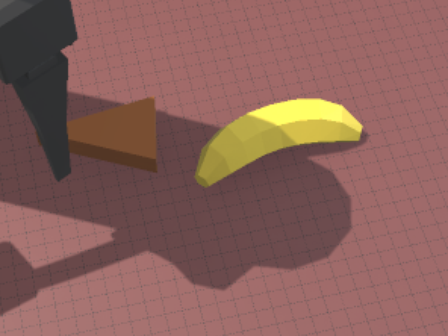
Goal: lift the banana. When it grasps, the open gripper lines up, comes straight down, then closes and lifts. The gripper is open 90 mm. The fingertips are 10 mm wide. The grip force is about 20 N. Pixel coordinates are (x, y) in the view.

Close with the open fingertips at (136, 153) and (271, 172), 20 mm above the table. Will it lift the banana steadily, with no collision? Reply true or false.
false
